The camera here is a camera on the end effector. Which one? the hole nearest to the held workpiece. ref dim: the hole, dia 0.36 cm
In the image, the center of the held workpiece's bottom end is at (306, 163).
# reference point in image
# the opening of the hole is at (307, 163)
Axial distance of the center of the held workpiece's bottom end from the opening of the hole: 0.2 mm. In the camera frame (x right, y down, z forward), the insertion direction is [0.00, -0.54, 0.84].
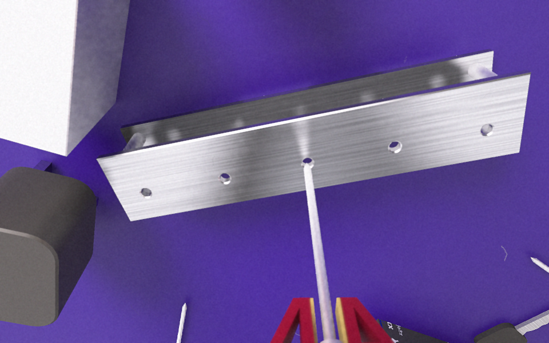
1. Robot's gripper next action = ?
It's lined up and straight, so guide it straight in.

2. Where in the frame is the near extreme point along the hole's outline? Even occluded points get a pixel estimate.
(307, 158)

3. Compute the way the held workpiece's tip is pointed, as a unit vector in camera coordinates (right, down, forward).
[0.00, -0.54, 0.84]

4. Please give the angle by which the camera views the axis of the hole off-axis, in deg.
32 degrees

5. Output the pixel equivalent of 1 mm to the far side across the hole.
2.6

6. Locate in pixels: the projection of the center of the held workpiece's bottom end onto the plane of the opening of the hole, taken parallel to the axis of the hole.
(306, 163)
